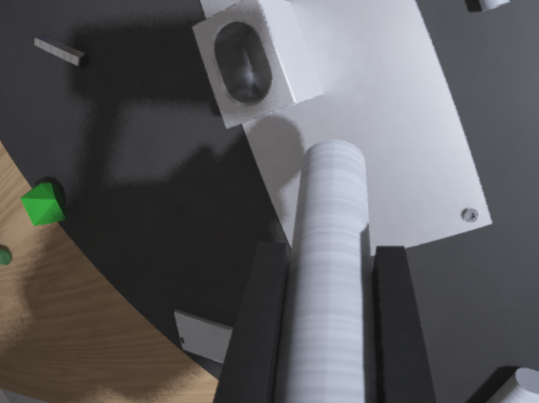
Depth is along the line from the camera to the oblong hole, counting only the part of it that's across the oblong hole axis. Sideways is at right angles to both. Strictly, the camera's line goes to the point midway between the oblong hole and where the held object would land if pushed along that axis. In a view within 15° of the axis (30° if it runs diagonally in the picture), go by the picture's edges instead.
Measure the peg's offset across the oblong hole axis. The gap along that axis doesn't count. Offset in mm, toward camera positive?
18 mm

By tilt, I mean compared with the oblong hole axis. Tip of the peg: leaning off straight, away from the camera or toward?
Away

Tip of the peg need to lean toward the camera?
Yes

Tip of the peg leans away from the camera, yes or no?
Yes

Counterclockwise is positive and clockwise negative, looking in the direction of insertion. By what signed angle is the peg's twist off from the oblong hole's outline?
-26.2°

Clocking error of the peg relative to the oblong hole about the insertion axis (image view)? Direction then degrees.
CW 26.2 deg

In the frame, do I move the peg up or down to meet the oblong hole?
up

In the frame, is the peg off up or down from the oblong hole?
down

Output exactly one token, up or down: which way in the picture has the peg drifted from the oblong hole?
down

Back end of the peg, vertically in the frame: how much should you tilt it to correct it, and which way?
27.8°, up

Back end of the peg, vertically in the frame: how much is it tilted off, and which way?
27.8°, down
